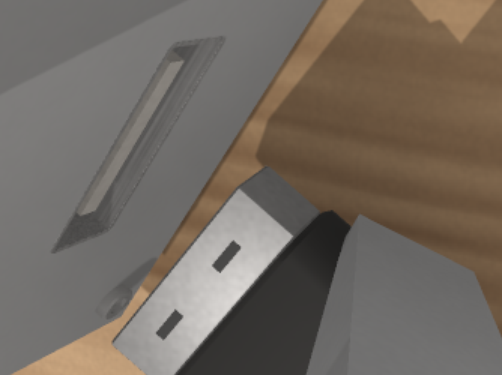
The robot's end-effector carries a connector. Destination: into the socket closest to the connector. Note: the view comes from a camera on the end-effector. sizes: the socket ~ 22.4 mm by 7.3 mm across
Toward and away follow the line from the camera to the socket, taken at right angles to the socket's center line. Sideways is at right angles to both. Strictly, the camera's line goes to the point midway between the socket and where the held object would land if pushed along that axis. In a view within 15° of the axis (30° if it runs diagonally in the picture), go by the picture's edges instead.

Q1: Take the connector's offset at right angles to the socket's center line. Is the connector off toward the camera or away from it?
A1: away

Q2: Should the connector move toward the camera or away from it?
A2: toward

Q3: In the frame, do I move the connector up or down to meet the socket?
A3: up

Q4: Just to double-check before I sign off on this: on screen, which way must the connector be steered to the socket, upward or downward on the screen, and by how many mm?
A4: Upward, 4.2 mm

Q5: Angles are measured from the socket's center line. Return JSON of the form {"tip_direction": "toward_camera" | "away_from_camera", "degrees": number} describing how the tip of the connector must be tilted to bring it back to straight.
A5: {"tip_direction": "away_from_camera", "degrees": 9.9}

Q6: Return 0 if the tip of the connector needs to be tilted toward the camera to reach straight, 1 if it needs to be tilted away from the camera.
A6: 1
